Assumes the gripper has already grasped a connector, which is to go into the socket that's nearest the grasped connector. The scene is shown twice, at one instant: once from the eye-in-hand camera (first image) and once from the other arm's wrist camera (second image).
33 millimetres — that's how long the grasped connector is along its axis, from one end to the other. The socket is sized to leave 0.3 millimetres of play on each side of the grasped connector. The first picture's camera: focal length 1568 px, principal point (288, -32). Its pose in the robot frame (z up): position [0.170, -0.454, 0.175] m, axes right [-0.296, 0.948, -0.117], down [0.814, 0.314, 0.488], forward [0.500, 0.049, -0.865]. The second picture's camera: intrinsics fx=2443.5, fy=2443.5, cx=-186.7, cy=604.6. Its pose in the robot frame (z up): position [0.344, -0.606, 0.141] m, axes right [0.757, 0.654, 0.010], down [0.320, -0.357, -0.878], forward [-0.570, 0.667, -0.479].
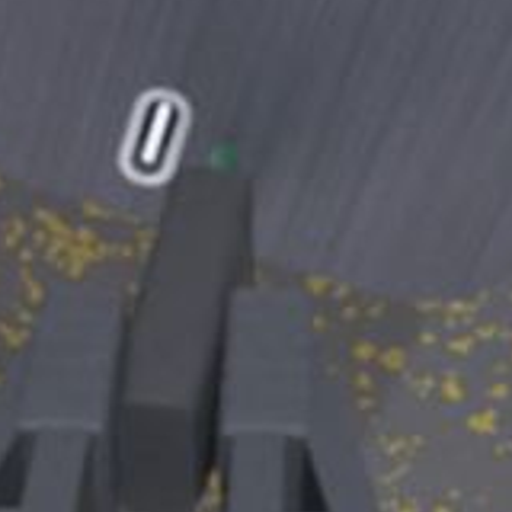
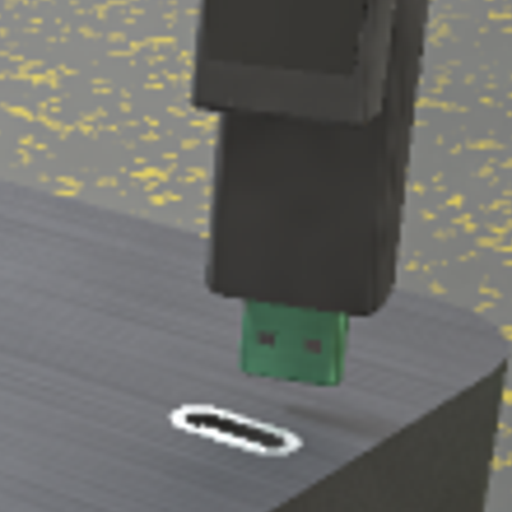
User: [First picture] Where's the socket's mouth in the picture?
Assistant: (154, 137)
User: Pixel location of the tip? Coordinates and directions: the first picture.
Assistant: (226, 181)
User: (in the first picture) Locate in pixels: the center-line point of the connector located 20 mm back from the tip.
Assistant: (188, 334)
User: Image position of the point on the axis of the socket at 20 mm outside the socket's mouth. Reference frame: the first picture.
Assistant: (106, 285)
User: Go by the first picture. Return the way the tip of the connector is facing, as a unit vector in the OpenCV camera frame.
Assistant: [0.11, -0.48, 0.87]
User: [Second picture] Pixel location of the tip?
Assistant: (290, 376)
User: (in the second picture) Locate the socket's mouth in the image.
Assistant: (234, 430)
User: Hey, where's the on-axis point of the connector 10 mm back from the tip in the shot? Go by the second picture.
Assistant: (301, 256)
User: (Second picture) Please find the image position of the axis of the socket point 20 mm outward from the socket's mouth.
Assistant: (259, 183)
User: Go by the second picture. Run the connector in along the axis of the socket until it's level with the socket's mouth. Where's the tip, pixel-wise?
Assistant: (286, 403)
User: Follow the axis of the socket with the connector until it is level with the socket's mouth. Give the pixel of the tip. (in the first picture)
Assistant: (230, 165)
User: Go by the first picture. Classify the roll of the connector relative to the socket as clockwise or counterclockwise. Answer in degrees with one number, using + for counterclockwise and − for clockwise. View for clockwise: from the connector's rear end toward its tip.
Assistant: 17
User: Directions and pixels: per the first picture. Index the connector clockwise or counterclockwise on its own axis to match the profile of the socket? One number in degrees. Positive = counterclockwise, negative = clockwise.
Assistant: -17
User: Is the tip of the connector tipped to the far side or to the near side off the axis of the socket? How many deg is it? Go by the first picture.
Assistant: 1 deg to the far side
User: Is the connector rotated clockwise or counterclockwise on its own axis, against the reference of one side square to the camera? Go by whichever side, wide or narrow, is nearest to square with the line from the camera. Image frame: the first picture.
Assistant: counterclockwise
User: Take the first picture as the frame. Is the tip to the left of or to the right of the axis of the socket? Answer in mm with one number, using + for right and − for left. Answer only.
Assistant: 7.2
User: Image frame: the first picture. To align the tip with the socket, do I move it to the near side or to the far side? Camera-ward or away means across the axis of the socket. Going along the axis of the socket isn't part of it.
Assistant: near side
